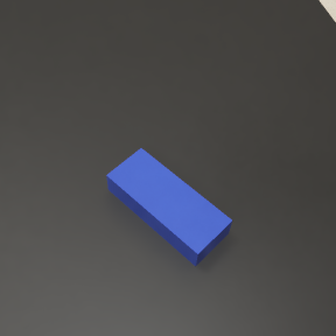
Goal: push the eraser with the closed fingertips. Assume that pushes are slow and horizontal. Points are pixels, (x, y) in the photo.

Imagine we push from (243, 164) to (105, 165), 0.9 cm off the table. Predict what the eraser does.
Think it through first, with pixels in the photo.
In the photo, it goes mostly left.
The center of mass is at (167, 204).
The push's line passes above the center of mass.
Pushing left, above the center of mass, turns it counterclockwise.
Answer: It slides, and turns counterclockwise by about 25° (seen from above).
